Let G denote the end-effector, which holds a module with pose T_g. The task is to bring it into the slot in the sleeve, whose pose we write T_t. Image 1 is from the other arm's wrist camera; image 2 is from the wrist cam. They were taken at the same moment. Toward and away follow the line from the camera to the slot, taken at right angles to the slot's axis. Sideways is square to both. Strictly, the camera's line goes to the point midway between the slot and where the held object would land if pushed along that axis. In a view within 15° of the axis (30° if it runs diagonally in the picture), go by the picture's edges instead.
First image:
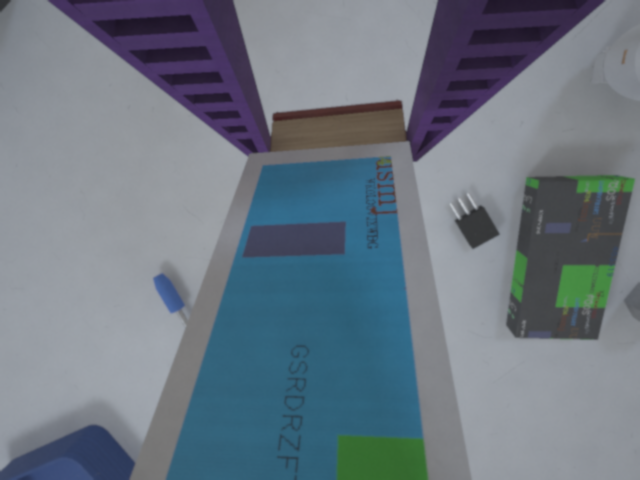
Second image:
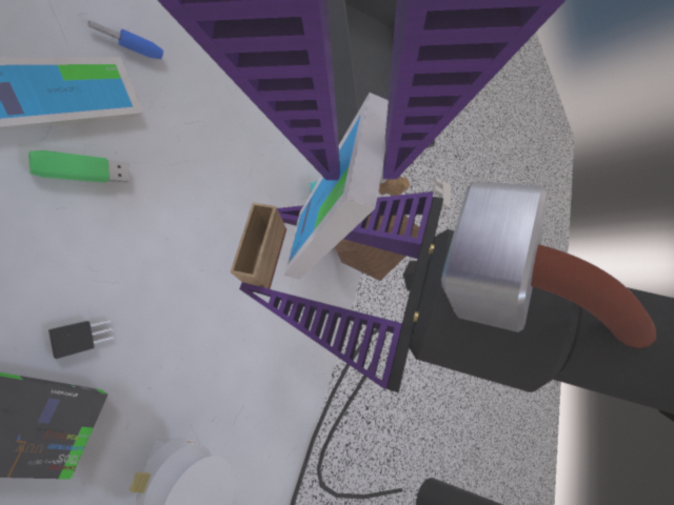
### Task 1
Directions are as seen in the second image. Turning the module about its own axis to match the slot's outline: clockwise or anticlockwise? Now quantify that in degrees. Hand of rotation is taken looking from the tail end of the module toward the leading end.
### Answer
1° clockwise
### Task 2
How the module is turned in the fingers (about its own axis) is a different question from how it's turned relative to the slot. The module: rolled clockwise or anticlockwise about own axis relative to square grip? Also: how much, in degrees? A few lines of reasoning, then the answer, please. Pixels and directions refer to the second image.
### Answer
Across its leading end, its midline runs from (292, 242) to (307, 247)
Square in the fingers, that would run from (291, 244) to (307, 245)
So it's rolled about 11° clockwise
Answer: 11° clockwise
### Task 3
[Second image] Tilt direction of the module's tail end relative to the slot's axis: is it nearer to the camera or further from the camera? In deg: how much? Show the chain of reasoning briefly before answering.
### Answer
Leading end at (299, 244)
50 mm back along its center line: (327, 207)
If it were straight, that would be at (279, 198)
The difference has a component of 27.5 px nearer to the camera
At about 2.39 px/mm, that's 27.5 / 2.39 = 11.5 mm
Its tail end leans asin(11.5 / 50) = 13° that way, so its leading end points further from the camera
Answer: 13° nearer
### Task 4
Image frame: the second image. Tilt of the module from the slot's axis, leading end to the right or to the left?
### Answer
left
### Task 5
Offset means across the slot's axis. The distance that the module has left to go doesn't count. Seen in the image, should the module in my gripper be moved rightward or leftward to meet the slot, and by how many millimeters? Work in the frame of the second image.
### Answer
Leftward, 18.3 mm
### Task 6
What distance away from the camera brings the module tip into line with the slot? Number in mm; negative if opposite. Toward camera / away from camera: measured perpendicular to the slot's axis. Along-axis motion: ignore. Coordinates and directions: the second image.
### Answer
+16.7
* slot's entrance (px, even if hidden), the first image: (339, 205)
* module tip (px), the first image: (328, 162)
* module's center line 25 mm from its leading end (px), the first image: (320, 245)
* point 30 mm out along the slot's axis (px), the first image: (342, 308)
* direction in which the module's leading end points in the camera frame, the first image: [0.07, -0.73, 0.68]
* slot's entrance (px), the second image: (253, 238)
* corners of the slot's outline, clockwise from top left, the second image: (254, 204), (273, 207), (253, 274), (233, 270)
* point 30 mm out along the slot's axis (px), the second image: (235, 213)
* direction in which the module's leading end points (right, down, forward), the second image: [-0.30, 0.27, 0.91]
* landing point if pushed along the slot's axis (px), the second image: (300, 246)
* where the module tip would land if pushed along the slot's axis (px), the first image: (328, 155)
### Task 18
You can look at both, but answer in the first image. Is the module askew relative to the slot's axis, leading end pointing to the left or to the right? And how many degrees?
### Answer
3° right
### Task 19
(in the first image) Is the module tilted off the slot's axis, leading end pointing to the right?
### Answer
yes
